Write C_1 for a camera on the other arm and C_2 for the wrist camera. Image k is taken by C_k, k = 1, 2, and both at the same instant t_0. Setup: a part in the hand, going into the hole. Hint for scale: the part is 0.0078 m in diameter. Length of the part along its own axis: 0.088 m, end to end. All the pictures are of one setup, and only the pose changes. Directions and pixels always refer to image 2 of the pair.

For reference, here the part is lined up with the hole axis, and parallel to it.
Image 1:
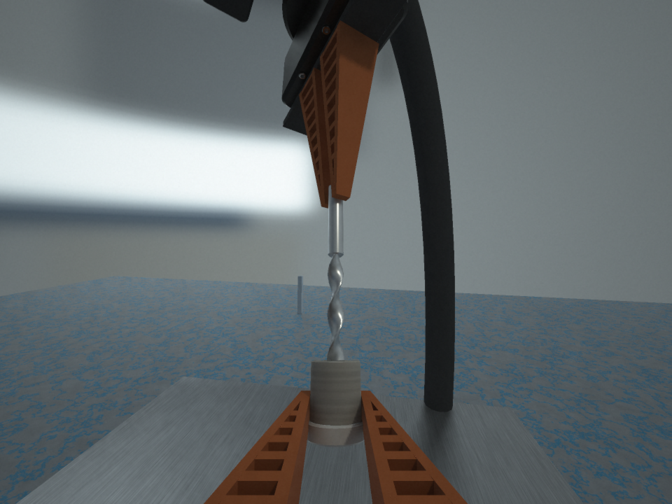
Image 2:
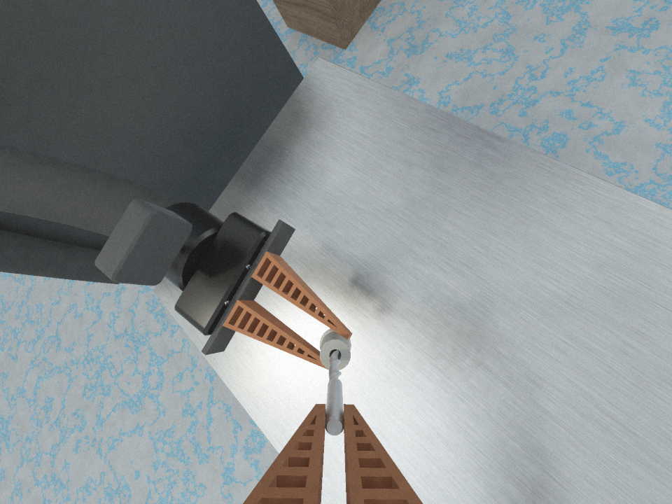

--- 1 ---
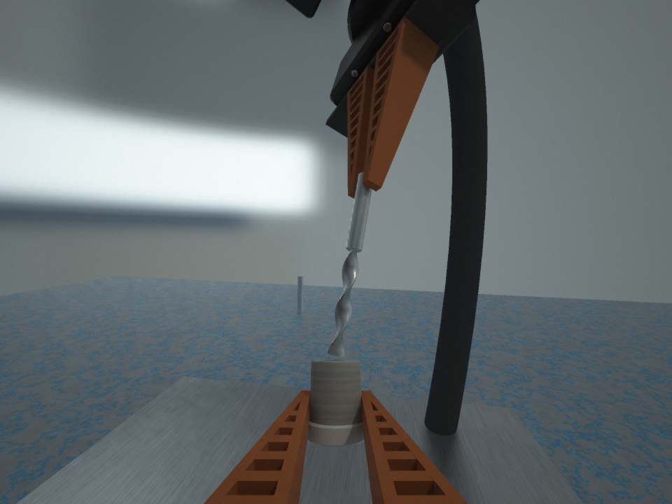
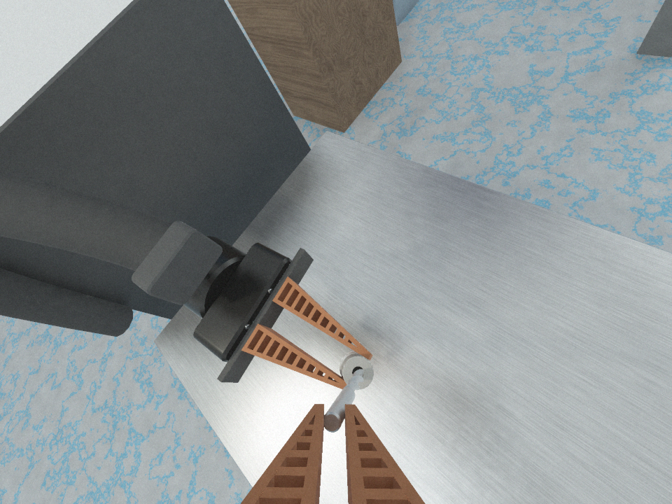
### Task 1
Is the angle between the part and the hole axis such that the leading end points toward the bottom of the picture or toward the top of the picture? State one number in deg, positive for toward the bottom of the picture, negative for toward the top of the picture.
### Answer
-4
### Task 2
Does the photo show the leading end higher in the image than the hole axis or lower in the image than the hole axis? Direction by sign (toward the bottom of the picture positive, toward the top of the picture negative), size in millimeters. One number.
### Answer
0.8
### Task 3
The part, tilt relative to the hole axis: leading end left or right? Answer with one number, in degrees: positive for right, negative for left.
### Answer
13
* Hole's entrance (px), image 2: (358, 372)

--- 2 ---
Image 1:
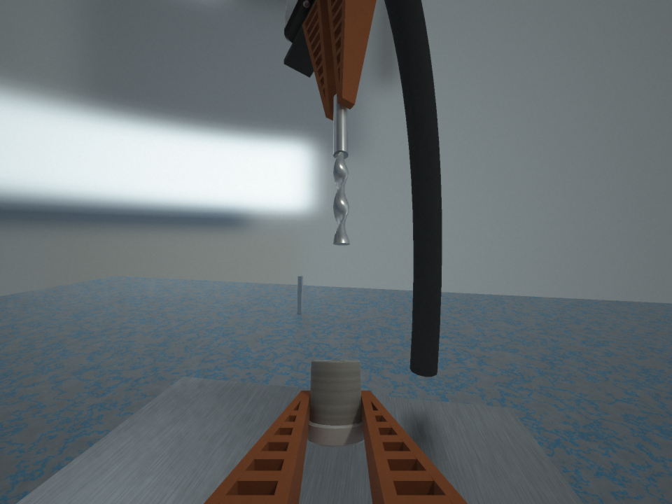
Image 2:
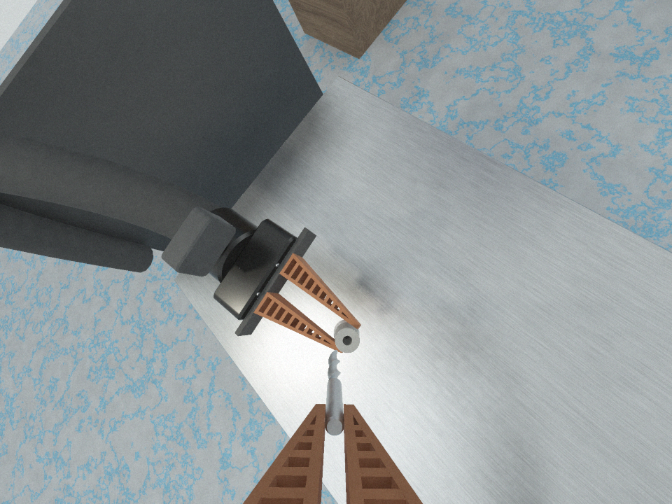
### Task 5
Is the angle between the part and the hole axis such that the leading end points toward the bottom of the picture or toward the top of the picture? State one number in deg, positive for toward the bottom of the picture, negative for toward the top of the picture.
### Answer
0
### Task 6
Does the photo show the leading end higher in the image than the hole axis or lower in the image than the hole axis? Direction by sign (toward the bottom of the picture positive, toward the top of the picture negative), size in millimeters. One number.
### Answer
-4.1
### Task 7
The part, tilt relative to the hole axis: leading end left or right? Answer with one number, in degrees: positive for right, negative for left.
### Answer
-1
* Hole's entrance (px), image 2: (347, 340)
